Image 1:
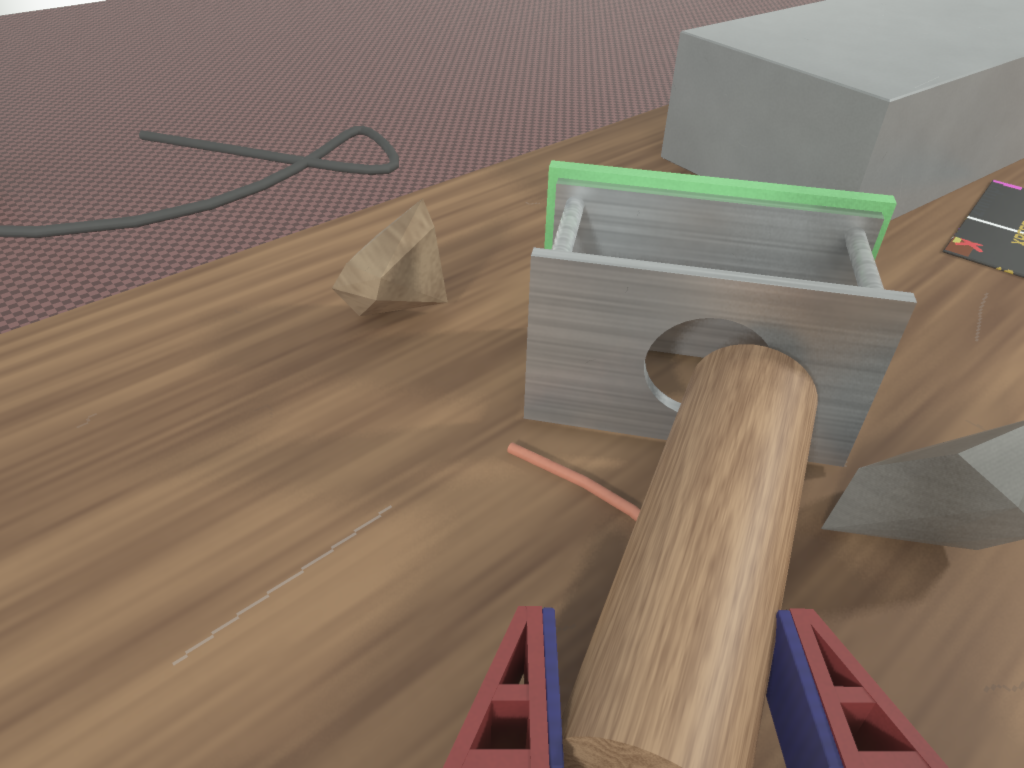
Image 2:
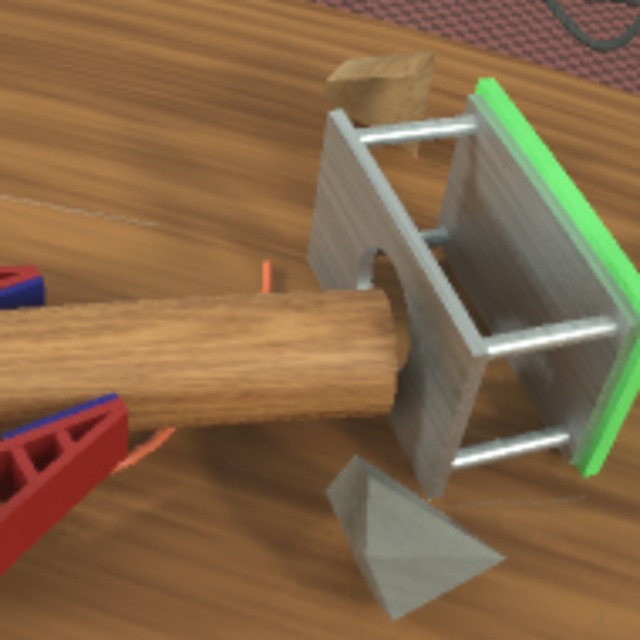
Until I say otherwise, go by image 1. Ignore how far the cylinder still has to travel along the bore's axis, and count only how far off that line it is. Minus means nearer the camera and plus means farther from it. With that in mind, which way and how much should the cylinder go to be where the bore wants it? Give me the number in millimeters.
-5 mm
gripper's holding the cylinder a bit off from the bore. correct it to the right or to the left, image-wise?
to the left
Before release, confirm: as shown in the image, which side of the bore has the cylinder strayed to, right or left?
Right
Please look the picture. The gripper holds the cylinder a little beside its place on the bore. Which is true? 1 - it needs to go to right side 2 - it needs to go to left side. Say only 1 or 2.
2
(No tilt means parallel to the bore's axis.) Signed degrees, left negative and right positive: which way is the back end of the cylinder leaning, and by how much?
-12°
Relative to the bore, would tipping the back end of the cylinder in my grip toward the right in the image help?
Yes
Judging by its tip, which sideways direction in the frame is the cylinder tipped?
Right
